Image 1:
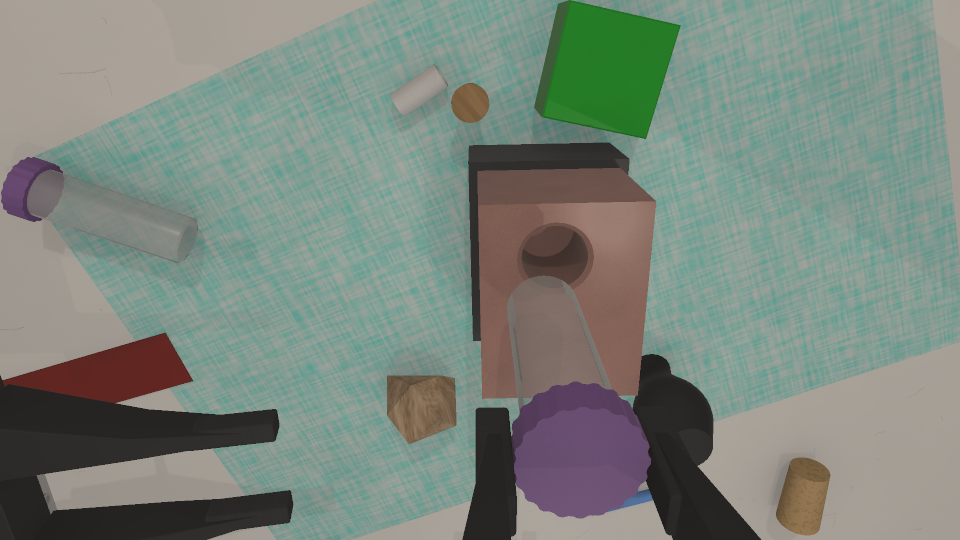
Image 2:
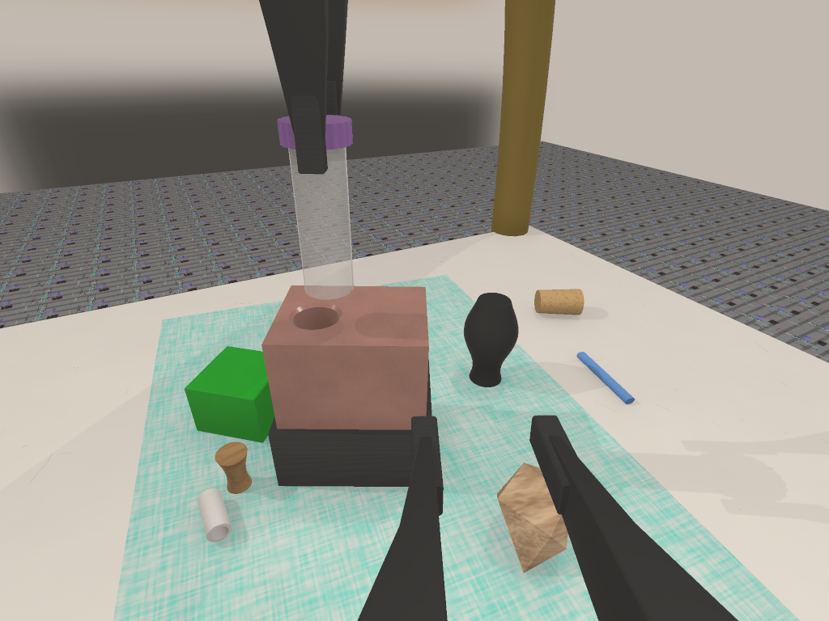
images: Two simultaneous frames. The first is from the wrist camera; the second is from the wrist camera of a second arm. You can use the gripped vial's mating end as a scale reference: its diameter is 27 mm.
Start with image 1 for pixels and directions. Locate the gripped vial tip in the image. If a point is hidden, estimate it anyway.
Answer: [542, 307]

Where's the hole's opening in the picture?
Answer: [555, 259]

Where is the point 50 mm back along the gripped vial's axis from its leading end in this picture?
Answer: [559, 378]

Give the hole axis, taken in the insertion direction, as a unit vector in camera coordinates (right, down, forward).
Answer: [-0.01, -0.37, 0.93]

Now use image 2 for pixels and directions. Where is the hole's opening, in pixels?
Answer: [315, 315]

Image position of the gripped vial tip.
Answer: [329, 289]

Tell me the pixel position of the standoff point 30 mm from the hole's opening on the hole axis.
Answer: [311, 270]

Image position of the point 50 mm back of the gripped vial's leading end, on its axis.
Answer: [322, 201]

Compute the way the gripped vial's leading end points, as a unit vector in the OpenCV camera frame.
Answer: [-0.02, 0.86, 0.50]

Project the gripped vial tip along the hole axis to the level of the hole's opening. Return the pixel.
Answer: [332, 322]

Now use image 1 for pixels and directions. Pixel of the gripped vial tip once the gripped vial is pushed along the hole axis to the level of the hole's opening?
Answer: [536, 284]

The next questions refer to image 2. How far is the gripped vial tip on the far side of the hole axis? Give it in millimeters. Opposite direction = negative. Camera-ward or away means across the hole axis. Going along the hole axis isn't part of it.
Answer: -10

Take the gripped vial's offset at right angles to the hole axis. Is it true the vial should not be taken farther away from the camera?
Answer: No

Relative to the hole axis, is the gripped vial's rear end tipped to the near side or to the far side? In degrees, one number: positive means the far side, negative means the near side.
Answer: 0
